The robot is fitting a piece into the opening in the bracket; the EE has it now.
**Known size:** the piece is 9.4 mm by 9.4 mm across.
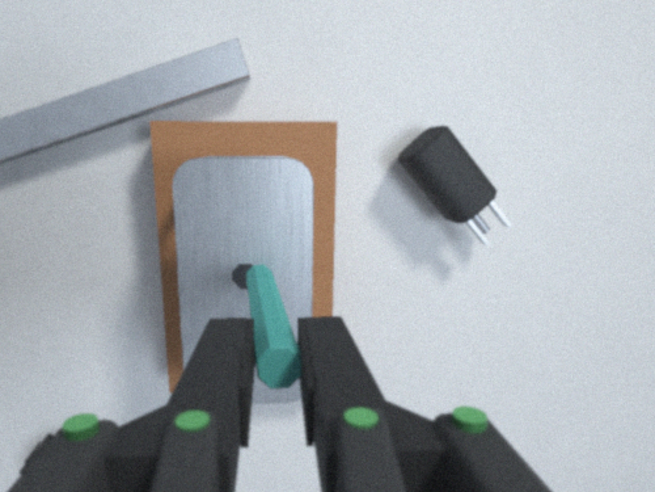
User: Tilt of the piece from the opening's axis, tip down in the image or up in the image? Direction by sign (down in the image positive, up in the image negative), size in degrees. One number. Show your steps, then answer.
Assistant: Tip at (259, 276)
50 mm back along its center line: (268, 317)
If it were straight, that would be at (260, 321)
The difference has a component of 3.9 px up in the image
At about 3.46 px/mm, that's 3.9 / 3.46 = 1.1 mm
Its back end leans asin(1.1 / 50) = 1° that way, so its tip points down in the image
Answer: 1

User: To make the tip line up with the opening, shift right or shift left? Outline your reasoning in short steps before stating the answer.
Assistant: Tip at (259, 276), opening at (245, 276)
Gap along the axis ≈ 0.4 mm
Pushed straight in, it lands at (259, 276)
Its miss has a component of 14.1 px right
Scale that way ≈ 2.71 px/mm
Offset = 14.1 / 2.71 = 5.2 mm
Answer: Left

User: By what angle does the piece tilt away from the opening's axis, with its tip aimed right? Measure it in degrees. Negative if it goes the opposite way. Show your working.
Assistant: Tip at (259, 276)
50 mm back along its center line: (268, 317)
If it were straight, that would be at (260, 321)
The difference has a component of 8.3 px right
At about 3.65 px/mm, that's 8.3 / 3.65 = 2.3 mm
Its back end leans asin(2.3 / 50) = 3° that way, so its tip points left
Answer: -3
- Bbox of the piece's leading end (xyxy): [246, 264, 272, 289]
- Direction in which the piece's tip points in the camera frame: [-0.10, -0.24, 0.96]
